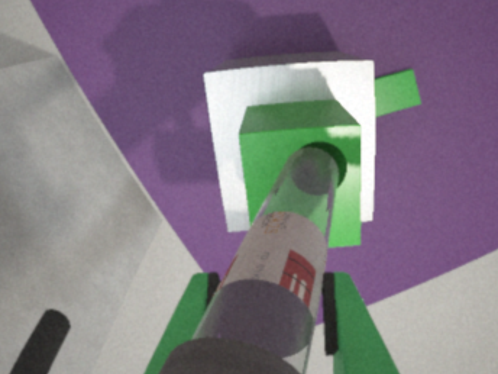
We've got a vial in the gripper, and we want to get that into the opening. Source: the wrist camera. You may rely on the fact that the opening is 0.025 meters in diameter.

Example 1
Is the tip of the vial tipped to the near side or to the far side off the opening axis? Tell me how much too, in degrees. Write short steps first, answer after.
Tip at [311, 173]
50 mm back along its center line: [291, 230]
If it were straight, that would be at [326, 232]
The difference has a component of 9.9 px to the near side
At about 2.89 px/mm, that's 9.9 / 2.89 = 3.4 mm
Its tail end leans asin(3.4 / 50) = 4° that way, so its tip points to the far side
So: Far side, 4°

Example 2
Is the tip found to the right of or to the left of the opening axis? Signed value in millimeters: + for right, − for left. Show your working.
Tip at [311, 173], opening at [318, 169]
Gap along the axis ≈ 4.8 mm
Pushed straight in, it lands at [309, 169]
Its miss has a component of 8.5 px left
Scale that way ≈ 2.32 px/mm
Offset = 8.5 / 2.32 = 3.7 mm
So: -3.7

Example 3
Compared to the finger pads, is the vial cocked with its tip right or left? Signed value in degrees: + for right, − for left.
+12

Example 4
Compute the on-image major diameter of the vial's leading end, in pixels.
50 px

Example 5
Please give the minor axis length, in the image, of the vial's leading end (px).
46 px

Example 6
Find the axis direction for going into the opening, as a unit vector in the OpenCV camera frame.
[-0.01, -0.51, 0.86]

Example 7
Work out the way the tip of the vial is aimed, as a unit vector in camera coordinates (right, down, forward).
[0.20, -0.50, 0.84]

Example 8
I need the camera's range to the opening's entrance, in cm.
16.5 cm

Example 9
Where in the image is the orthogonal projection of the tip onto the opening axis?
[320, 173]
